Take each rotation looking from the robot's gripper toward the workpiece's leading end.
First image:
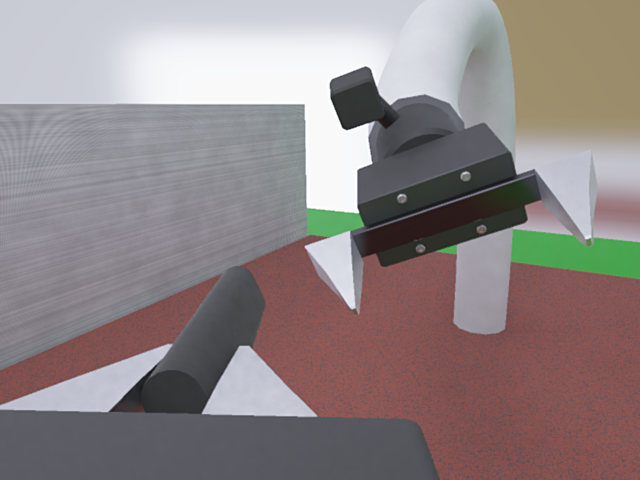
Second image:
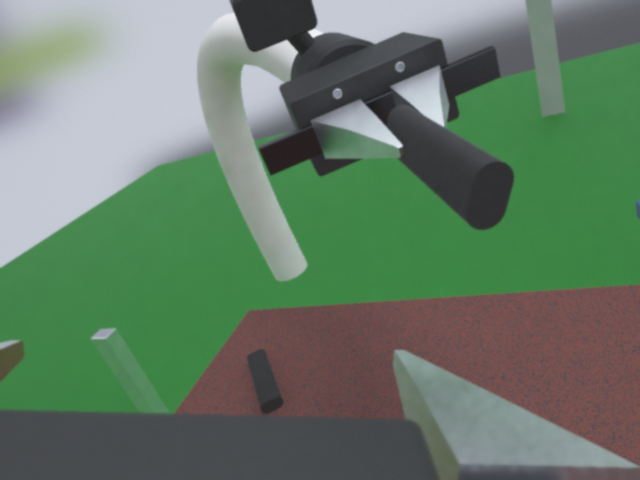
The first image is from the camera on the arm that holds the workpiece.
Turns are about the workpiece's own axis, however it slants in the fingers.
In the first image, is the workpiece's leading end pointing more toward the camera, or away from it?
away

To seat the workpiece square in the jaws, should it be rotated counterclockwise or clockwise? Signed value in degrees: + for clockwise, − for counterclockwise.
26
